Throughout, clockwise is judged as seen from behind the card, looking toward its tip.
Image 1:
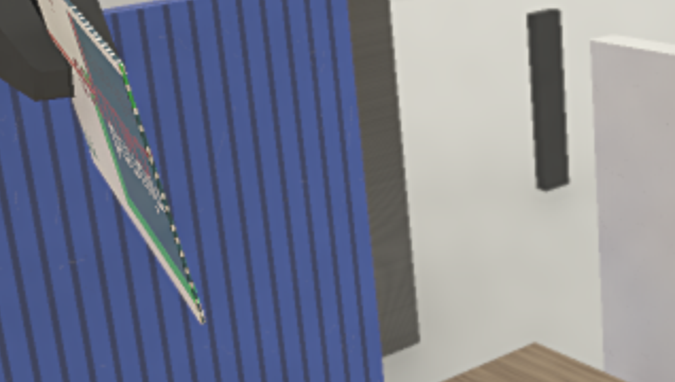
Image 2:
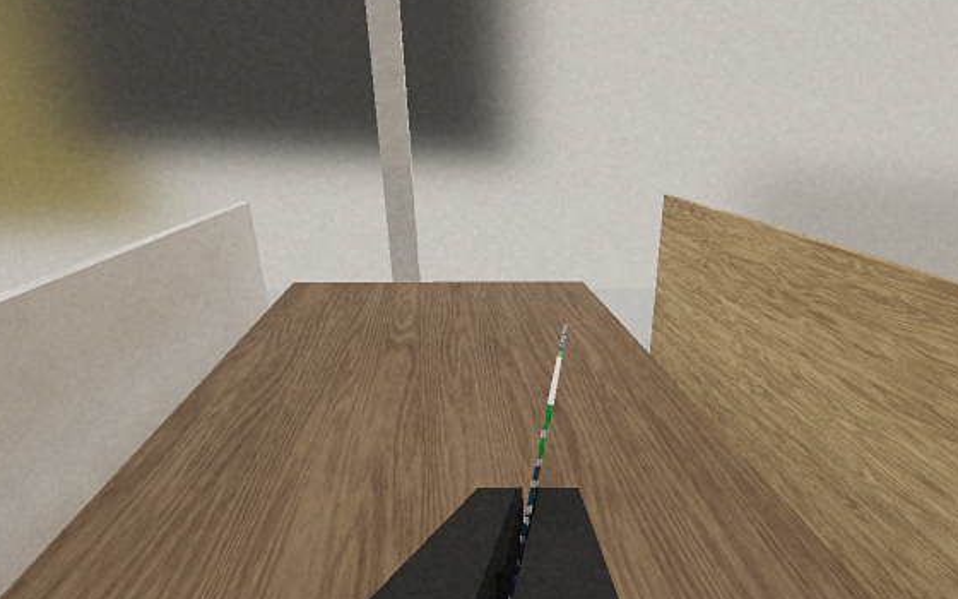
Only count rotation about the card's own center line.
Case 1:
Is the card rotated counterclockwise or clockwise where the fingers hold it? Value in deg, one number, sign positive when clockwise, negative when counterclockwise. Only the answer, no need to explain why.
12
